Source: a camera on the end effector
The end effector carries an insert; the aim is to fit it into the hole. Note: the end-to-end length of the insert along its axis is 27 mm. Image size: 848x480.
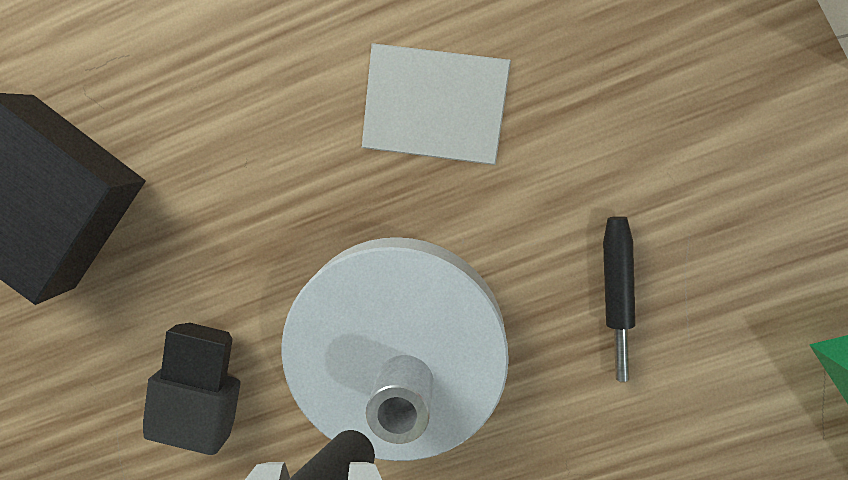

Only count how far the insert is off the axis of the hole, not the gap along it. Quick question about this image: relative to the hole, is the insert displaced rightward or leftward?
It's displaced leftward.
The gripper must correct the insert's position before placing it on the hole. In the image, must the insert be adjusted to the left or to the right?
To the right
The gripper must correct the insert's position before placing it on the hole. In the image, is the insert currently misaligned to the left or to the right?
To the left
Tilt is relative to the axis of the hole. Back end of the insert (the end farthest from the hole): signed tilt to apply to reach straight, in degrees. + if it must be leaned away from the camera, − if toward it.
8°
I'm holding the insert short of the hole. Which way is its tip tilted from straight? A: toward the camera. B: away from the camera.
B
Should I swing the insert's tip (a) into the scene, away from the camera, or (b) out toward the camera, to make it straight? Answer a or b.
b
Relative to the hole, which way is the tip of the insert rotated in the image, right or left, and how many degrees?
Right, 12 degrees
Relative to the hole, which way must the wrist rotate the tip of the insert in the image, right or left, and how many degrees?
Left, 12 degrees
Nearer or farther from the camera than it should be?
nearer
